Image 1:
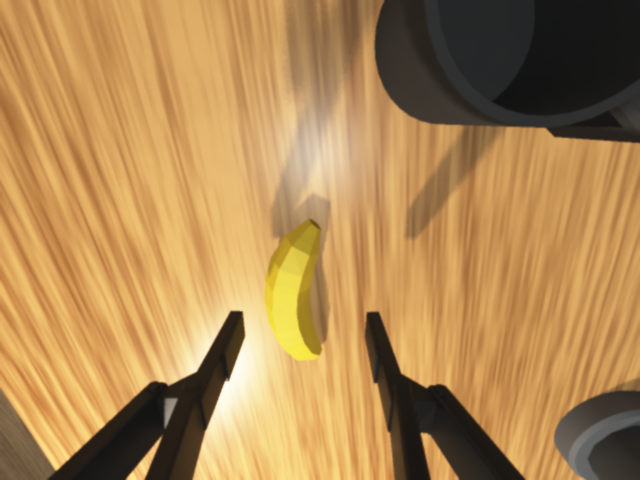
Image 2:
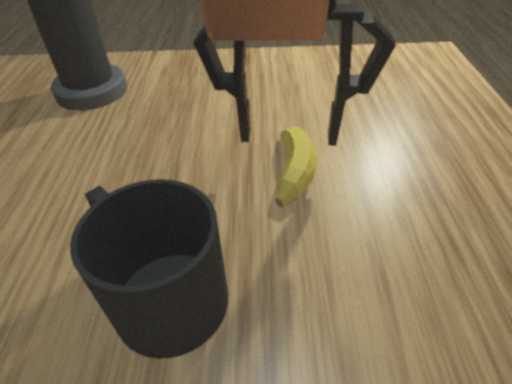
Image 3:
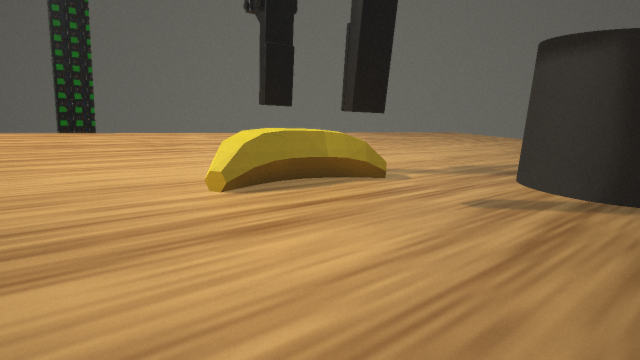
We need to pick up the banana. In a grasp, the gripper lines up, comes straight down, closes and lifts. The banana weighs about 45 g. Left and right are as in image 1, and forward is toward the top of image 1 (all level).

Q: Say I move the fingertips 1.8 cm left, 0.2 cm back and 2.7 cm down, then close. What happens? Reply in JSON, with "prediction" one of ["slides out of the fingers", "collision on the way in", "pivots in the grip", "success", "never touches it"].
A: {"prediction": "success"}

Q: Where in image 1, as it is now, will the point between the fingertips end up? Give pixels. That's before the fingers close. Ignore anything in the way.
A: (281, 300)

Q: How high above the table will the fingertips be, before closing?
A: 1.0 cm
